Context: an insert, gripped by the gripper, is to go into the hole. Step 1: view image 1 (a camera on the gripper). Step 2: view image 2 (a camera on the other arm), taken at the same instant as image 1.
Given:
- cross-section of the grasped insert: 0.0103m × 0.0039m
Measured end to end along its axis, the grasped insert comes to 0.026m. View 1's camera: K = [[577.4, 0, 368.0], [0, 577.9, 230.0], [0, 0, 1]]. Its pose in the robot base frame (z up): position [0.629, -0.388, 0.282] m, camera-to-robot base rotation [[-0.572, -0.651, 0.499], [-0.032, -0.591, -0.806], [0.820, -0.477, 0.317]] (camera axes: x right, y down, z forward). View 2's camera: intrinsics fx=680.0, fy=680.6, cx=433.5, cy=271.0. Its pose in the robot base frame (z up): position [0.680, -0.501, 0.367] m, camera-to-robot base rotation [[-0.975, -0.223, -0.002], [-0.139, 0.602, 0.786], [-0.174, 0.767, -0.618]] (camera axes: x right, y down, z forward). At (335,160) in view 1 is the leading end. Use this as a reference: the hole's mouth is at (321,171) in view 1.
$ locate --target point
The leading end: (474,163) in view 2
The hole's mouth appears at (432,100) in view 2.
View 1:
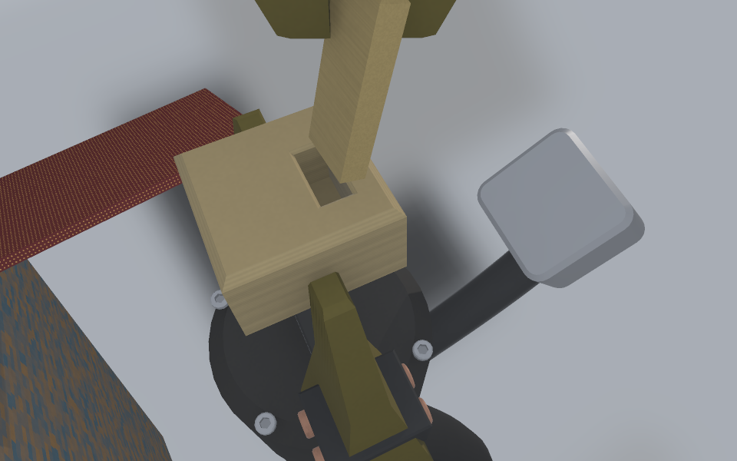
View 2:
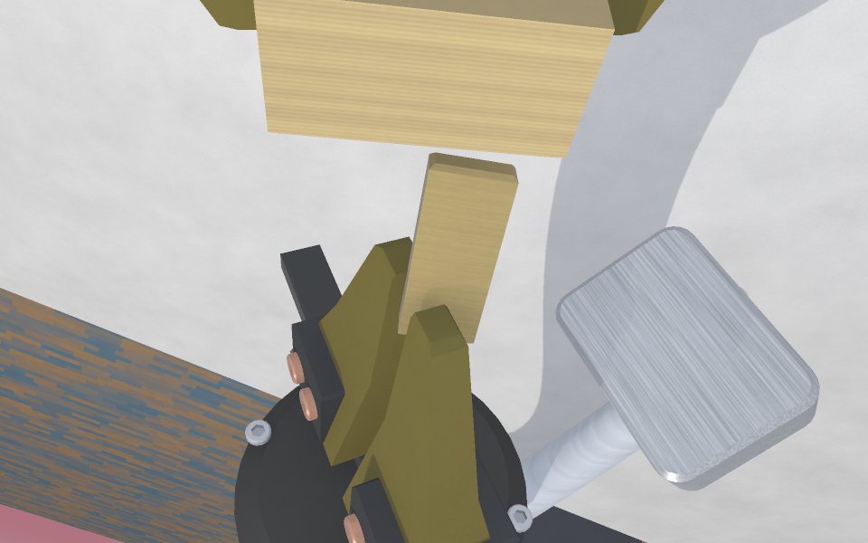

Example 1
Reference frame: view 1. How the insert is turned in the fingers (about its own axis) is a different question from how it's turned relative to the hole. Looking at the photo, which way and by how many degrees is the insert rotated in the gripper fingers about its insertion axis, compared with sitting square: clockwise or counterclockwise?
counterclockwise, 27°

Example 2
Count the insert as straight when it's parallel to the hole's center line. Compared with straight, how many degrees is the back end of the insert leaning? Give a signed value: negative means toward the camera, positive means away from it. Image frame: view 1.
+8°

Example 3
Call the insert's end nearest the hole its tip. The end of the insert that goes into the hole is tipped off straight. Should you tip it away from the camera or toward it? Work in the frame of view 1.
away

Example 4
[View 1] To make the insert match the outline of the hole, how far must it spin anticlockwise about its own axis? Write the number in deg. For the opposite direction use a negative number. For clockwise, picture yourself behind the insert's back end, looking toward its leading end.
-3

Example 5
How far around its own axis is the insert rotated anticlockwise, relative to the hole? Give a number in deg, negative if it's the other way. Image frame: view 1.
3

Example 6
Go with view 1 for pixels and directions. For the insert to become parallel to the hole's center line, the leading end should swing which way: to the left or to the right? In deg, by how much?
16° right

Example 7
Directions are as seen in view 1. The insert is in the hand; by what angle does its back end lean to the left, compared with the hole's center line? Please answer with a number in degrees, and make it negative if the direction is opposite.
-16

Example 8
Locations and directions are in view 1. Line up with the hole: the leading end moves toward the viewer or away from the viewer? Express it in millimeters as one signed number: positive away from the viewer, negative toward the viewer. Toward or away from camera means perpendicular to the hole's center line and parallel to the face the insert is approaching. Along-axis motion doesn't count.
5

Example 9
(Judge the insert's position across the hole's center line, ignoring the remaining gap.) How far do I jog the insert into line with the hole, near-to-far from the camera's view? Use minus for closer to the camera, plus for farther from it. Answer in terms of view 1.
+5 mm

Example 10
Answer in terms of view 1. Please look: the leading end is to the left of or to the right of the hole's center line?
Right

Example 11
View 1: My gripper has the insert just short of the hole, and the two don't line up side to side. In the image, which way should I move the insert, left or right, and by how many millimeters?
Left, 2 mm
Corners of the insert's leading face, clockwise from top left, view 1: (313,142), (330,139), (358,179), (341,183)
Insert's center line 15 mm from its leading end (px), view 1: (355,65)
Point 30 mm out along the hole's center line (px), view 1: (289,0)
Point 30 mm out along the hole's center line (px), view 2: (408,267)
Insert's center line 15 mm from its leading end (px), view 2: (450,268)
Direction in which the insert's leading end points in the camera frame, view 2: [0.17, -0.79, -0.59]
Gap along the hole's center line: 8 mm
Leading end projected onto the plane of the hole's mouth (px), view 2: (486,110)
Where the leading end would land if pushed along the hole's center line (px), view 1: (340,195)

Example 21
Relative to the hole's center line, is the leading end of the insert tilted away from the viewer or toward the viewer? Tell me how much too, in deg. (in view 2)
18° away

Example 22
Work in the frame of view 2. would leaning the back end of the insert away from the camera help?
yes
